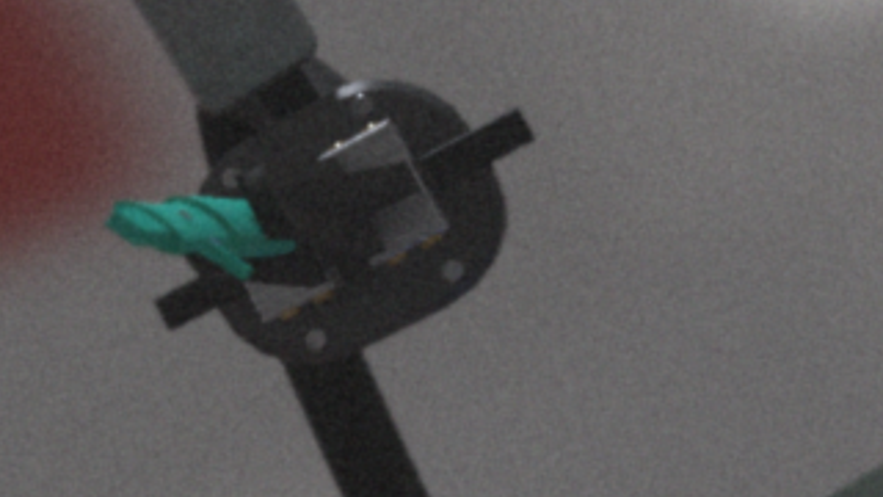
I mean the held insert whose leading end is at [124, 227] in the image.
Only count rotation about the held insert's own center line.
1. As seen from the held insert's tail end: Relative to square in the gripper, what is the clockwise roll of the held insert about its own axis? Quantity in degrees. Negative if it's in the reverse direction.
29
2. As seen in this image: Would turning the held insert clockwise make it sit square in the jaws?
yes
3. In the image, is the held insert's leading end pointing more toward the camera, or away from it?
toward
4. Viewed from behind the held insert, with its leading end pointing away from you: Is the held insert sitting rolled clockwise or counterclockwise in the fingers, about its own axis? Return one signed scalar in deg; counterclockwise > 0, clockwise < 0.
-29
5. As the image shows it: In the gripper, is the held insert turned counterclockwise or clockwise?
counterclockwise
